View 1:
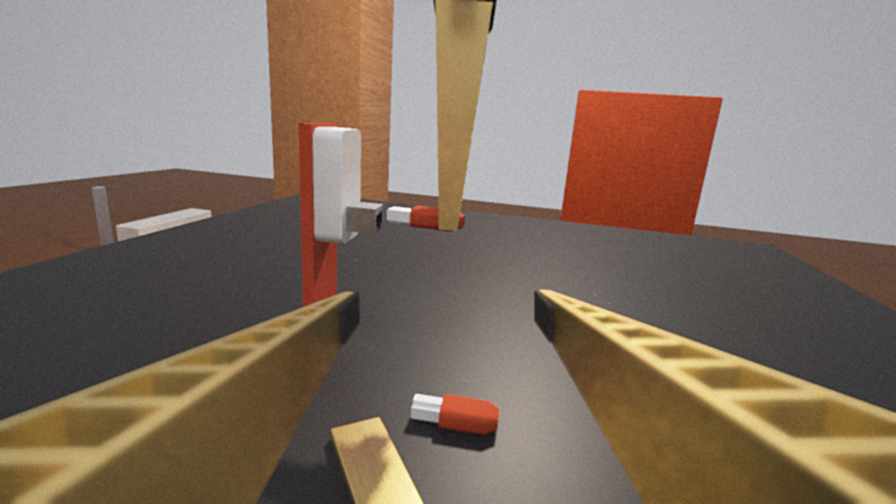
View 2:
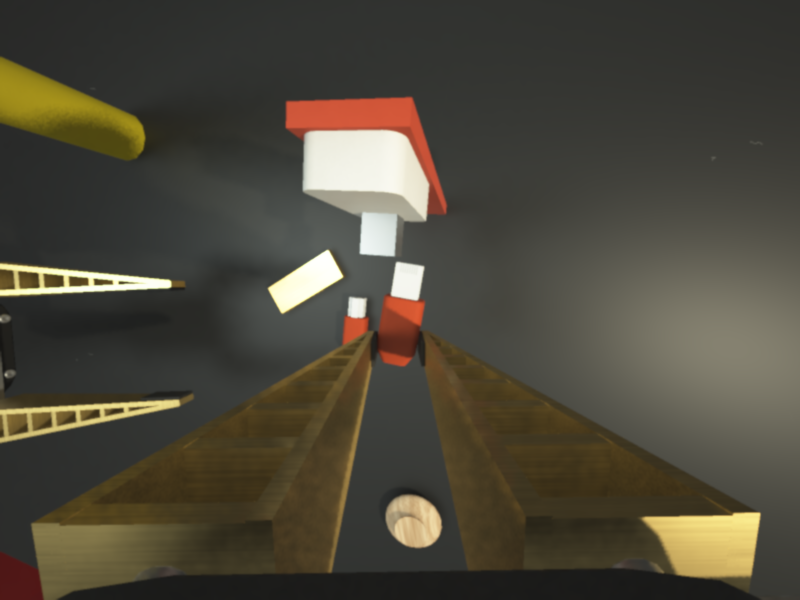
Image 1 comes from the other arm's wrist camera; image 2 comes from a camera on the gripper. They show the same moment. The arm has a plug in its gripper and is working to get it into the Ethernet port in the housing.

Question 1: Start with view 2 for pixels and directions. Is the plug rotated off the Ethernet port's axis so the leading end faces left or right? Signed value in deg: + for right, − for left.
5
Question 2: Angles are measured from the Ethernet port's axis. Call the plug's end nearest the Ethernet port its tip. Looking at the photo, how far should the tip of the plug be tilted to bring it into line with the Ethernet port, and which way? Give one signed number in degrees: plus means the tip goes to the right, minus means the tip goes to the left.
-5°
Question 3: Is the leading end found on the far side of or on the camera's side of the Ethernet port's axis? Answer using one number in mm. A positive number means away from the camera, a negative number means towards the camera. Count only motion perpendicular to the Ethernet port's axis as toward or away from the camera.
-3.9
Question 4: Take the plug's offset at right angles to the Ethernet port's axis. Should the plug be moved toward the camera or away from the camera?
away from the camera
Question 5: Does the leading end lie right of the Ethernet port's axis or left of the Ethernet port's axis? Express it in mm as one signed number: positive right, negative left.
13.1
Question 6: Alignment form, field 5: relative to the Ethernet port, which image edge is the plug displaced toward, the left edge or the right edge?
Right edge
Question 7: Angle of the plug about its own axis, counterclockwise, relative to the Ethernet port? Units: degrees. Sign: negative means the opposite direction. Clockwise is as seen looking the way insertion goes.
-4
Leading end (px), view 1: (390, 213)
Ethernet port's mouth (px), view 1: (379, 218)
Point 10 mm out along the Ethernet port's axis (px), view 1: (395, 220)
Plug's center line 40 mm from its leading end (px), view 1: (454, 221)
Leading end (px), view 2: (410, 264)
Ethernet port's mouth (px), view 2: (381, 255)
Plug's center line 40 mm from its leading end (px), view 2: (396, 350)
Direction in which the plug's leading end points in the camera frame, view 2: [0.16, -0.97, -0.16]
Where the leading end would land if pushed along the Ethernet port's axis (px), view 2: (411, 257)
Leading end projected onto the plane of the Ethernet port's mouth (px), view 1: (385, 212)
